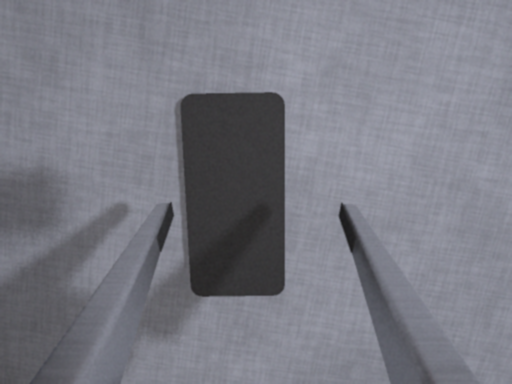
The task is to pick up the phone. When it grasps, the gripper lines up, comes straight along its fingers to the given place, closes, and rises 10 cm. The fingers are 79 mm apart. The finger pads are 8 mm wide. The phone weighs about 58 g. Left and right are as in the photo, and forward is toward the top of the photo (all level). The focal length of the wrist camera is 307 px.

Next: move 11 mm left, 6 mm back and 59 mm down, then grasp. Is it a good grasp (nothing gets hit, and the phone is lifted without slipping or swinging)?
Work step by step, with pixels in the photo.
Open fingertips: (180, 197) and (299, 197)
Their height above the table: 6 mm
Way in: clear.
The fingers overlap it by 4 mm from their tips.
Width at the pads: 65 mm
Once gripped, the pads press on it head-on.
Weight: about 58 g
Center of mass: (235, 199)
The pads can hold that.
Answer: Yes
